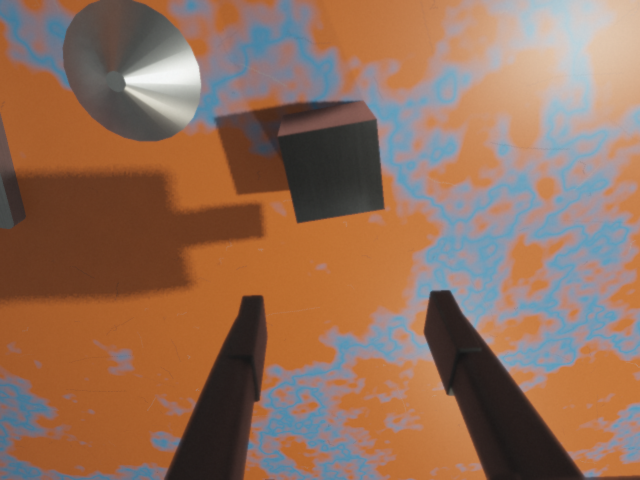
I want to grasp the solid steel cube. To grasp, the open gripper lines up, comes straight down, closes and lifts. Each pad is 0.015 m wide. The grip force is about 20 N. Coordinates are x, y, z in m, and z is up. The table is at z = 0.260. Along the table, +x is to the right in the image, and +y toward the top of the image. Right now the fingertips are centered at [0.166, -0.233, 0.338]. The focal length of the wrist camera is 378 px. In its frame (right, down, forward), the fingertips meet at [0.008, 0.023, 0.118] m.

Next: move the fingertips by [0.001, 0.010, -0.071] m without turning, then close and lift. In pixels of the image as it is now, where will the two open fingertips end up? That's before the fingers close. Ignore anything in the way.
[281, 194] and [389, 192]

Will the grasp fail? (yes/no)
no
